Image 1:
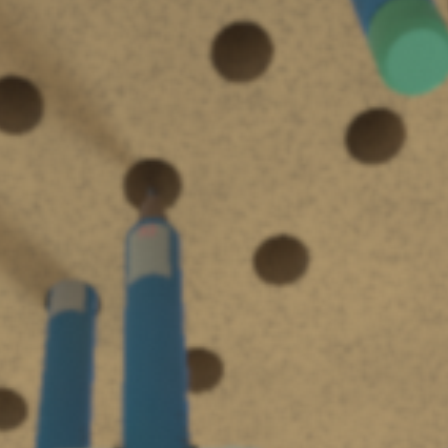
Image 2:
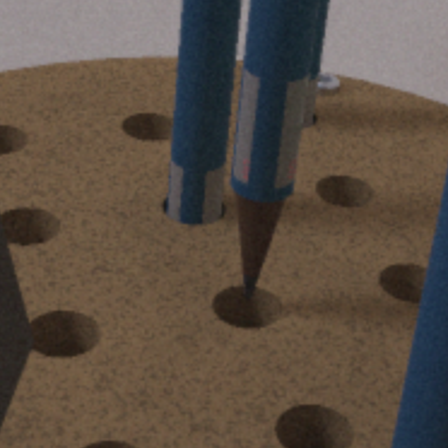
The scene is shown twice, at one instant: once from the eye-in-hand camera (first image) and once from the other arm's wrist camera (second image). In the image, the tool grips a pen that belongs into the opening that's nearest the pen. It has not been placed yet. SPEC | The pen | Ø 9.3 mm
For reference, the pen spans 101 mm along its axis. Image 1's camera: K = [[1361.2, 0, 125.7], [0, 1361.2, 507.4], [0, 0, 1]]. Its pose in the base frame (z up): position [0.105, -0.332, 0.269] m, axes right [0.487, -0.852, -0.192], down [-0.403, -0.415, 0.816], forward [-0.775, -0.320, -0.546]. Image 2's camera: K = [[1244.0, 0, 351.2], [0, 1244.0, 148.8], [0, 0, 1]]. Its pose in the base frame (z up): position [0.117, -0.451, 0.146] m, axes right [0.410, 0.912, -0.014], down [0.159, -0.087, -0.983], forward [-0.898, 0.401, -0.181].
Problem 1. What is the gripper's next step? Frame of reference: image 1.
It's lined up and straight, so push it straight in.
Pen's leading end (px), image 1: [152, 190]
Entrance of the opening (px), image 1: [152, 185]
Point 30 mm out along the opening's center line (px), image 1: [154, 265]
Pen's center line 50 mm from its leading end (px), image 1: [154, 333]
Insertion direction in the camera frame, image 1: [0.00, -0.62, 0.79]
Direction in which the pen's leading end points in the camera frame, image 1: [0.01, -0.61, 0.79]
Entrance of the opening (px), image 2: [247, 306]
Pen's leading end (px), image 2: [248, 298]
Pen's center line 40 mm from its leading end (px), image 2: [276, 66]
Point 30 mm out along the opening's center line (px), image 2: [267, 138]
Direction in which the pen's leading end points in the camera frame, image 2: [-0.14, 0.86, 0.49]
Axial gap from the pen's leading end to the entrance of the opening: 2 mm
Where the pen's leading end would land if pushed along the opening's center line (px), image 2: [247, 306]
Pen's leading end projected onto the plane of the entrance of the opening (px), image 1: [152, 186]

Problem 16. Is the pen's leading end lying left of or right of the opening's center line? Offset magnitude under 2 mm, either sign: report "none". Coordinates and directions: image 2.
none
